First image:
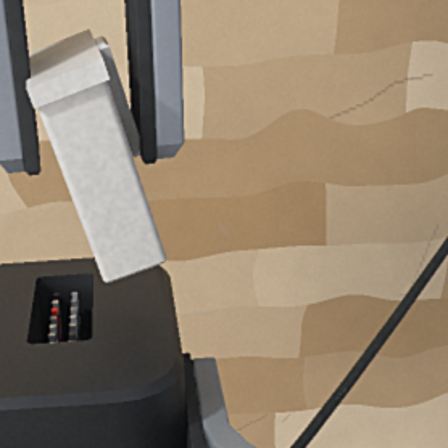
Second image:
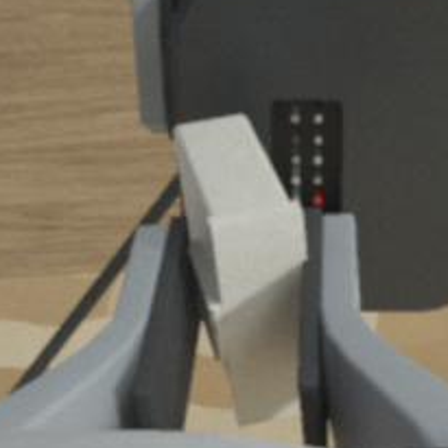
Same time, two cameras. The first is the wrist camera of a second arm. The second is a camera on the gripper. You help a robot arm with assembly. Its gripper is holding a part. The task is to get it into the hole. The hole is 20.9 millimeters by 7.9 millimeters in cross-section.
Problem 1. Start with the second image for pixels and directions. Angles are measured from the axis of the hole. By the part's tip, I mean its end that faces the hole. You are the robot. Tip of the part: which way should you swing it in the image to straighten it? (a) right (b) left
a
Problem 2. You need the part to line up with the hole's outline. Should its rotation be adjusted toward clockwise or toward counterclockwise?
It should be adjusted toward clockwise.
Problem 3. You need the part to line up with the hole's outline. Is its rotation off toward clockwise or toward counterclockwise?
It's off toward counterclockwise.
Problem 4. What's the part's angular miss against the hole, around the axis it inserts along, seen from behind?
4 degrees counterclockwise
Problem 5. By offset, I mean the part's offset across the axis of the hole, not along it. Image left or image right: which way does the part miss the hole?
Image left
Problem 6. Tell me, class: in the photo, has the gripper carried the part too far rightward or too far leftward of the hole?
It has carried it too far leftward.
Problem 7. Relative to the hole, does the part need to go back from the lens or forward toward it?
Back from the lens, 1.1 mm.
